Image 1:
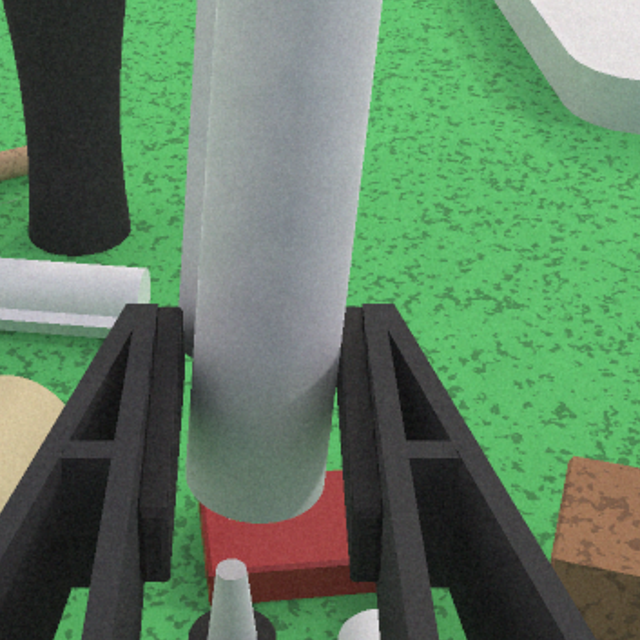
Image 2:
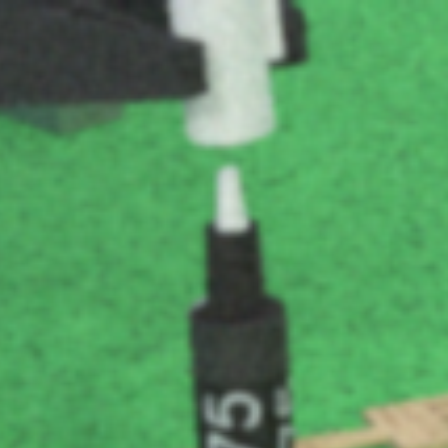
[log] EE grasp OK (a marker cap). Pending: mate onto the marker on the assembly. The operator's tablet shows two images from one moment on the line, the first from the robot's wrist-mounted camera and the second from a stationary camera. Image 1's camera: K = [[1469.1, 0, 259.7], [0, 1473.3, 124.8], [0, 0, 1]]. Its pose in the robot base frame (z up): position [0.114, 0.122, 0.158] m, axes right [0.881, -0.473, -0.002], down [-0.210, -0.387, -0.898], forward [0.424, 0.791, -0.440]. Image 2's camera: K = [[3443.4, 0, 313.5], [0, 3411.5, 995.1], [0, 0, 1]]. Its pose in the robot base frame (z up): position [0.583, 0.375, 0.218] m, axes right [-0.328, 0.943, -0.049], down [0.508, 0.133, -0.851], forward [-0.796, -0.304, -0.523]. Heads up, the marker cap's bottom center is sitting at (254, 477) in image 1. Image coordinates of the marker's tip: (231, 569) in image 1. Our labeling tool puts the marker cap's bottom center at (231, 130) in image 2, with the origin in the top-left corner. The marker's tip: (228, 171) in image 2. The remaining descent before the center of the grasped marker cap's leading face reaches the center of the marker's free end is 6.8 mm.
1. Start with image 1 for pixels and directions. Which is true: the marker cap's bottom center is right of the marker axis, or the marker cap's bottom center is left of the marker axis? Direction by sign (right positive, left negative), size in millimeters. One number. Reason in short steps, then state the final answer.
Bottom at (254, 477), marker at (231, 569)
Gap along the axis ≈ 6.8 mm
Pushed straight on, it lands at (255, 540)
Its miss has a component of 24.0 px right
Scale that way ≈ 11.7 px/mm
Offset = 24.0 / 11.7 = 2.1 mm
=> 2.1
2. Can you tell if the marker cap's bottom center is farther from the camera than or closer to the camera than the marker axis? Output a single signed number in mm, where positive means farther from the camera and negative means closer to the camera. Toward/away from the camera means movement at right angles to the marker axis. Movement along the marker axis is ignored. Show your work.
Image 1: bottom at (254, 477), marker at (231, 569)
Image 2: bottom at (231, 130), marker at (228, 171)
Let g be the gap along the axis, d the offset away from image 1's camera, and s the offset to the right in image 1
s ≈ 2.0 mm
In image 1 it looks 7.4 mm out along the axis: 0.73 g + 0.68 d - 0.01 s = 7.4
In image 2 it looks 5.3 mm out along the axis: 0.95 g - 0.23 d - 0.2 s = 5.3
Solving: g = 6.9 mm, d = 3.5 mm
=> 3.5
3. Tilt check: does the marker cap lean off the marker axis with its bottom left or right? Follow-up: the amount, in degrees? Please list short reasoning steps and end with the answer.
Bottom at (254, 477)
30 mm back along its center line: (284, 164)
If it were straight, that would be at (253, 161)
The difference has a component of 30.8 px right
At about 13.25 px/mm, that's 30.8 / 13.25 = 2.3 mm
Its upper end leans asin(2.3 / 30) = 4° that way, so its bottom points left
=> 4° left
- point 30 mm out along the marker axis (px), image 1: (227, 264)
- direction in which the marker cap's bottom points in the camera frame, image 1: [-0.08, 0.89, 0.45]
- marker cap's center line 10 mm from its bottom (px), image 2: (221, 58)
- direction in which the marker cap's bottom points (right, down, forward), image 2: [0.11, 0.82, 0.56]
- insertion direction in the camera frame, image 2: [0.05, 0.85, 0.52]
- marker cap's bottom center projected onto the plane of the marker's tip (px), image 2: (234, 180)
